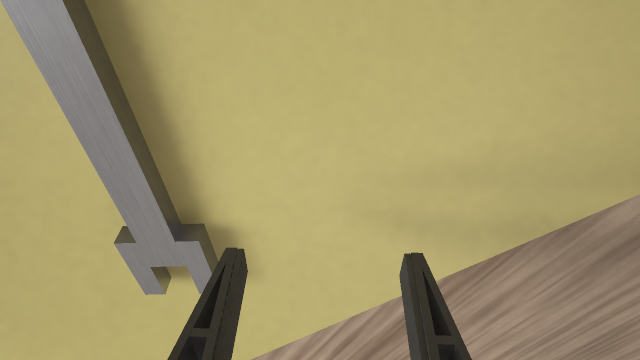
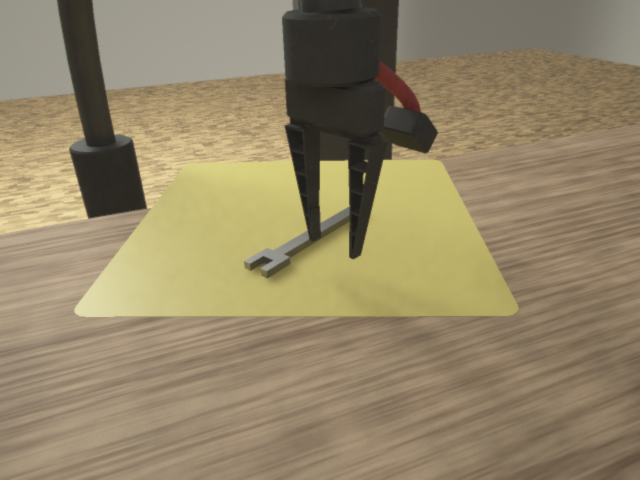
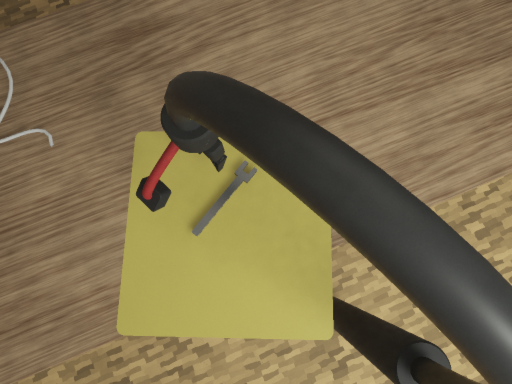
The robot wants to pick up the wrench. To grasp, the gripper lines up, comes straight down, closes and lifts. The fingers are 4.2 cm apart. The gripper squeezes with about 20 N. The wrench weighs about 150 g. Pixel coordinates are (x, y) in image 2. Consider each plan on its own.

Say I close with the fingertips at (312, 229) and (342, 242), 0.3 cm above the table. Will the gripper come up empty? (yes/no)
no

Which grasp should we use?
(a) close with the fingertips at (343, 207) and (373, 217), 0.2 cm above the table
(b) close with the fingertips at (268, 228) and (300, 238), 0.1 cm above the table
(a)

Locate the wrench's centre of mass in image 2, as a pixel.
(307, 238)

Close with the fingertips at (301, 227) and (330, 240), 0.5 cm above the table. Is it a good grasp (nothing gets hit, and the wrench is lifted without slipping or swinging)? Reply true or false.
true

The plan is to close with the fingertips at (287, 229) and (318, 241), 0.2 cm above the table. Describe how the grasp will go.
It's held firmly, and lifts cleanly.

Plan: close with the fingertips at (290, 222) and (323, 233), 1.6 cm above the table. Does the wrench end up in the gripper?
No.

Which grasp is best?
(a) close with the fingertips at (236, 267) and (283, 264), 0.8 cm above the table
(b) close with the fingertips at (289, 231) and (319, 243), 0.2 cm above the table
(b)

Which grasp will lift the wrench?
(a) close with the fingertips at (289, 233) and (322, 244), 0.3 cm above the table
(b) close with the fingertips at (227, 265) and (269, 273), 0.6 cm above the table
(a)
